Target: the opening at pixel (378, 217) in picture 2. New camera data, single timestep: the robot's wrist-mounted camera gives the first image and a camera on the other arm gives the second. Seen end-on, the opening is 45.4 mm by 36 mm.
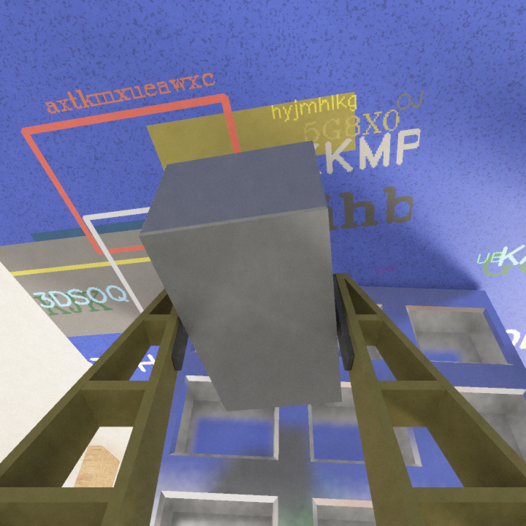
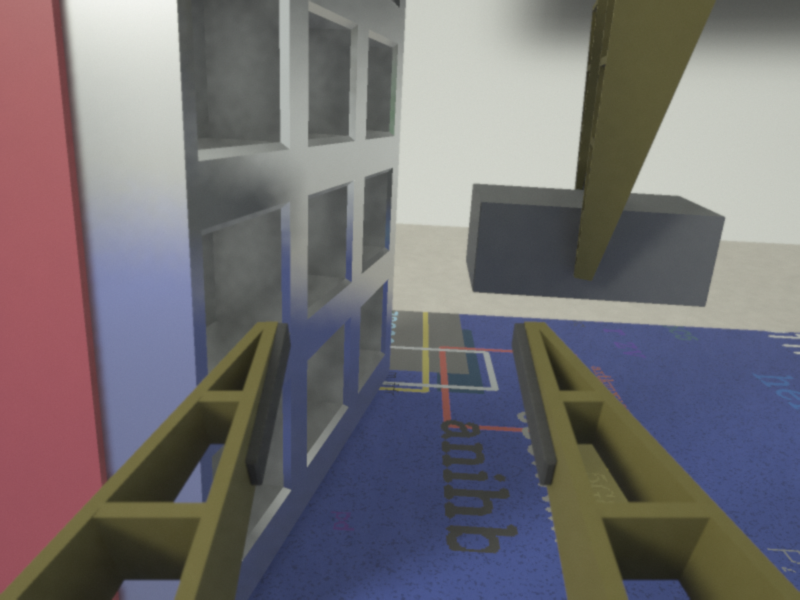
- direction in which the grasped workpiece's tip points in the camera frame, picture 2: [-1.00, -0.06, 0.02]
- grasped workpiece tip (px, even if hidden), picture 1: (281, 367)
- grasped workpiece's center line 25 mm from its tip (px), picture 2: (536, 238)
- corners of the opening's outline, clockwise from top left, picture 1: (188, 378), (275, 382), (274, 455), (173, 450)

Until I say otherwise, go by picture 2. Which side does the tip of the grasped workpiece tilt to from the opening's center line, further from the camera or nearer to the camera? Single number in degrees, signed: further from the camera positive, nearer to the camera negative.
-10

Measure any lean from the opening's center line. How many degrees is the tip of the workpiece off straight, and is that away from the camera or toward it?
10°, toward the camera
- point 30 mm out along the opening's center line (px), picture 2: (445, 223)

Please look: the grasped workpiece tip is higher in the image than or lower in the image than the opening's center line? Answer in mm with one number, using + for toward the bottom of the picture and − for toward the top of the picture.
3.7

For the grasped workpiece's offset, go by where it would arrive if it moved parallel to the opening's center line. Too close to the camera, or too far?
Too close.
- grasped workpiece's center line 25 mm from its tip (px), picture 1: (272, 329)
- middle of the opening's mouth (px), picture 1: (228, 414)
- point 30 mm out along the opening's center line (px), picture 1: (224, 382)
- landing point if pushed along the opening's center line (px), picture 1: (278, 417)

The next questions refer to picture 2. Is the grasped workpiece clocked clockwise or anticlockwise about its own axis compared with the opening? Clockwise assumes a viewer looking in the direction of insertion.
anticlockwise

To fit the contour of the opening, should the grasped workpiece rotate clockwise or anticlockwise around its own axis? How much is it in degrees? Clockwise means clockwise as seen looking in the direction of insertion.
2° clockwise

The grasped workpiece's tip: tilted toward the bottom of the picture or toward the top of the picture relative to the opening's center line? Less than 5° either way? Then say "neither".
neither
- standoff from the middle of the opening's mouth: 44.4 mm
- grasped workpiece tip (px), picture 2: (472, 234)
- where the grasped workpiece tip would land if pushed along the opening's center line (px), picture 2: (363, 225)
